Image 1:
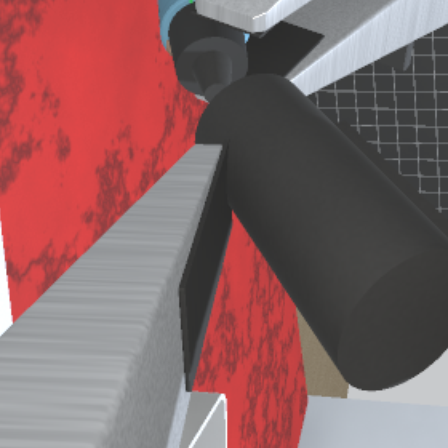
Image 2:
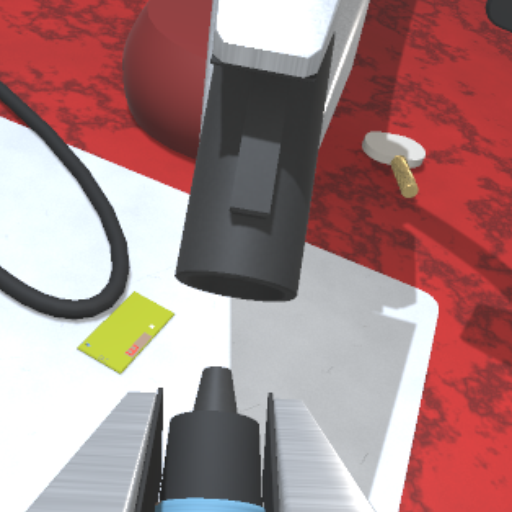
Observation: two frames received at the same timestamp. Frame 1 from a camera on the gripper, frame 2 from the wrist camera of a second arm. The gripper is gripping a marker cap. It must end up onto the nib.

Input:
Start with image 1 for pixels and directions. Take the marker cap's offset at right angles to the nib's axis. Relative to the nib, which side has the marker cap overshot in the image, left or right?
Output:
Right
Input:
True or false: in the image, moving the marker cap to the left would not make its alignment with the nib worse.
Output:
True
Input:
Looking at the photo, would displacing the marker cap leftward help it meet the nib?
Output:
Yes
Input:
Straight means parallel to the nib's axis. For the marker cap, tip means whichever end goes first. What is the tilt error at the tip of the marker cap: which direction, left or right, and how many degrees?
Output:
Left, 16.5°
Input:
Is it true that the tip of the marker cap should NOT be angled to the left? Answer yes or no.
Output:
yes
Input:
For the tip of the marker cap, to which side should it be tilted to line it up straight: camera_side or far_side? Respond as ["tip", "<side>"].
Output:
["tip", "camera_side"]
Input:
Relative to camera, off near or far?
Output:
Near
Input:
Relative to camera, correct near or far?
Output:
Far
